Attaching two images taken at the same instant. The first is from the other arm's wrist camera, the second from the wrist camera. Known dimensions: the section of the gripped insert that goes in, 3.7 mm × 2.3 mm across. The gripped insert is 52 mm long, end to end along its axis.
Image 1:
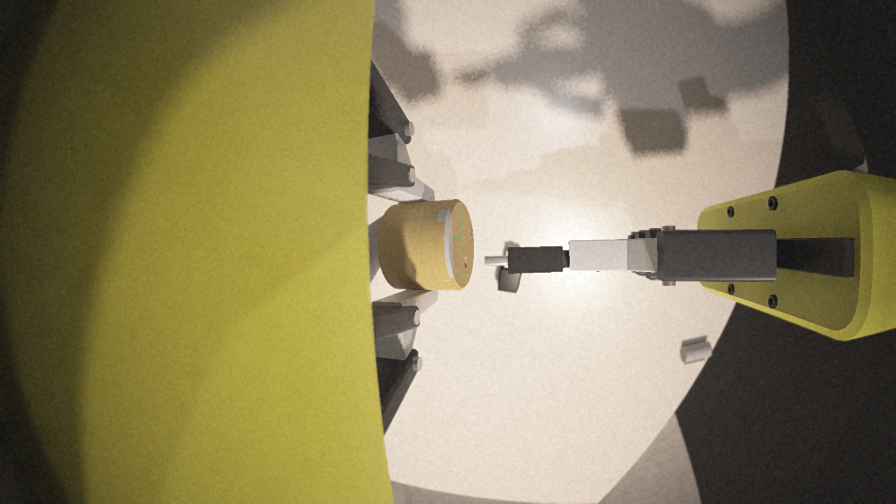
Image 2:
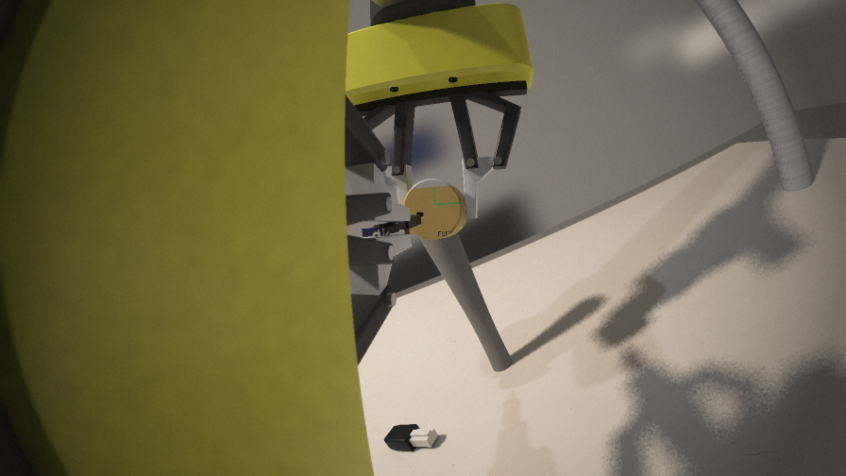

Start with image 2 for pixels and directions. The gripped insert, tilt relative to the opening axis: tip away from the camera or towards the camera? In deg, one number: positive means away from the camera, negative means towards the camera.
1
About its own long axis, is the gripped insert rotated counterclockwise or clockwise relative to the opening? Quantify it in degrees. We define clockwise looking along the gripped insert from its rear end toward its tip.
Hard to tell from this view: somewhere between 17° clockwise and 16° counterclockwise. A closer look or another angle would help.
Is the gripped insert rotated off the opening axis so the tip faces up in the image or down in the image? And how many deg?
Up, 6°
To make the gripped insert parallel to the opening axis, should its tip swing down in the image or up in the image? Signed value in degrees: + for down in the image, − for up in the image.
6
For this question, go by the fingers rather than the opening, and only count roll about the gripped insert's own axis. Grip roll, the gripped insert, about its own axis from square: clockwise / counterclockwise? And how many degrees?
Can't tell exactly from this view: somewhere between 20° clockwise and 14° counterclockwise. I'd look again from closer, or from another side.
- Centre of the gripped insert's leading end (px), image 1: [484, 261]
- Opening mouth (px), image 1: [465, 262]
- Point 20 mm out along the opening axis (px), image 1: [520, 261]
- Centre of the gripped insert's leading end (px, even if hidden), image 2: [416, 217]
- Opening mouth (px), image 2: [419, 214]
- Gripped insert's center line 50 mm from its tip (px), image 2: [377, 231]
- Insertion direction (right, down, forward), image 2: [0.28, -0.06, 0.96]
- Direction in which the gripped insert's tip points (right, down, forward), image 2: [0.27, -0.17, 0.95]
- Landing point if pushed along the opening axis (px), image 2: [420, 218]
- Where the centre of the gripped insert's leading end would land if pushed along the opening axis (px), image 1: [467, 261]
